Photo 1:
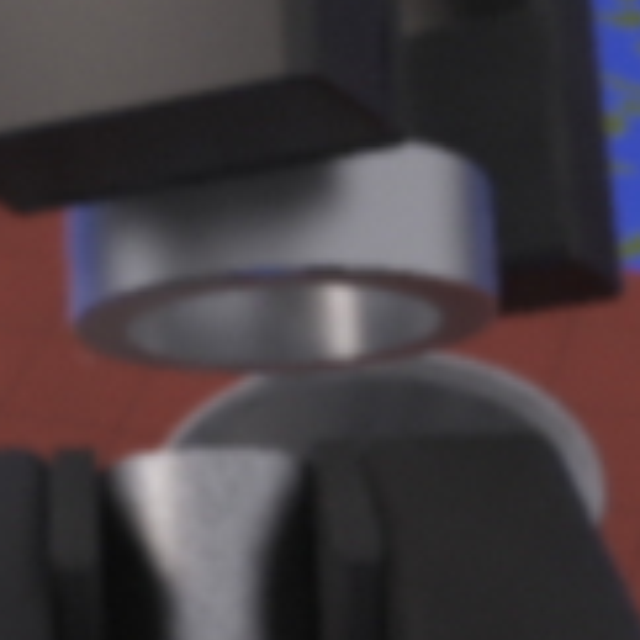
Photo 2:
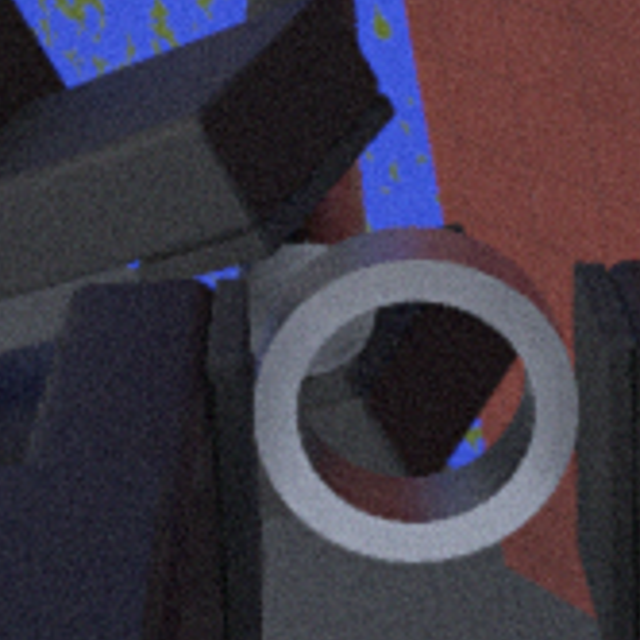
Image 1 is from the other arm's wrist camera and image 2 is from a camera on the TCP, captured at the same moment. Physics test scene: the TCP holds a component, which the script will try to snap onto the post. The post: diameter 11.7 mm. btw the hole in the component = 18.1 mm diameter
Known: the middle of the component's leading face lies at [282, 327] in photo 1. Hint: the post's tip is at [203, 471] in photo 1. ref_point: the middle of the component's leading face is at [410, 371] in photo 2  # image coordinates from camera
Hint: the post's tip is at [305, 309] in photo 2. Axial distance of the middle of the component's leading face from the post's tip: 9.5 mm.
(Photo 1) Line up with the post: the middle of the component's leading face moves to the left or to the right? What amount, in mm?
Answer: left, 4.9 mm
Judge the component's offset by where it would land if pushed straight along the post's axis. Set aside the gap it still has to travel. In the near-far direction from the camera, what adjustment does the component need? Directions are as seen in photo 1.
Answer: Move it nearer the camera.
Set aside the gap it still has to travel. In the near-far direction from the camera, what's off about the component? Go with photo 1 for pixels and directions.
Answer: It's too far from the camera.
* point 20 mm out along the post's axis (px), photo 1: [185, 122]
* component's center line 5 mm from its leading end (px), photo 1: [277, 243]
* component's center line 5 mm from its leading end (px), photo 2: [413, 398]
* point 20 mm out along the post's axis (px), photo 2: [306, 413]
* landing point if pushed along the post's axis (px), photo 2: [403, 325]
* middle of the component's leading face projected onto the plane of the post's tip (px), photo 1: [293, 491]
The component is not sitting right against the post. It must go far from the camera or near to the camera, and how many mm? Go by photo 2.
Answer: Near to the camera, by 1.9 mm.
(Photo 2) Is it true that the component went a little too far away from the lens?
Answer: Yes
